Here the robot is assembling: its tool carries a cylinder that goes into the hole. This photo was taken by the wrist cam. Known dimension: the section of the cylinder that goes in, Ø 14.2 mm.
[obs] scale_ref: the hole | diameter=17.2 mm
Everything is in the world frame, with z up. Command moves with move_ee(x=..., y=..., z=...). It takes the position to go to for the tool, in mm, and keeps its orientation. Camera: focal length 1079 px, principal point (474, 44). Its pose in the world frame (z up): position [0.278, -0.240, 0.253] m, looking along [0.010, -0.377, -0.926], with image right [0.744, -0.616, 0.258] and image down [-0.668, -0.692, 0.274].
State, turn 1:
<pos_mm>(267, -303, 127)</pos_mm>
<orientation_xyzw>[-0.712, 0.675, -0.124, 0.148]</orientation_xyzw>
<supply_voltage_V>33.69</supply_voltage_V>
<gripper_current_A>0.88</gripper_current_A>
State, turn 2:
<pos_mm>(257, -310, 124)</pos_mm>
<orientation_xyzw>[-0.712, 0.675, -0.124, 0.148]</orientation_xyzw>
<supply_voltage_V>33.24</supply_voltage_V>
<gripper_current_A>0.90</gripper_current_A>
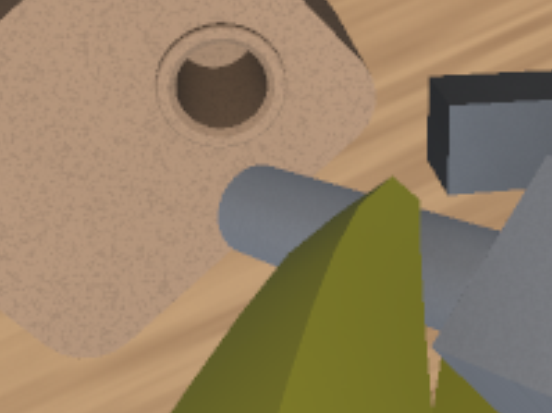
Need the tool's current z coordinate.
124
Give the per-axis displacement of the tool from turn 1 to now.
(-10, -7, -3)
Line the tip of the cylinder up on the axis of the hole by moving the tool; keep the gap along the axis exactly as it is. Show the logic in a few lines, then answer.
Now at (257, -310, 124)
Move by (3, 7, 0)
x: 257 + 3 = 260
y: -310 + 7 = -303
z: 124 + 0 = 124
So: move_ee(x=260, y=-303, z=124)
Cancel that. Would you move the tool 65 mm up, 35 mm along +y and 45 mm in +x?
move_ee(x=302, y=-275, z=189)
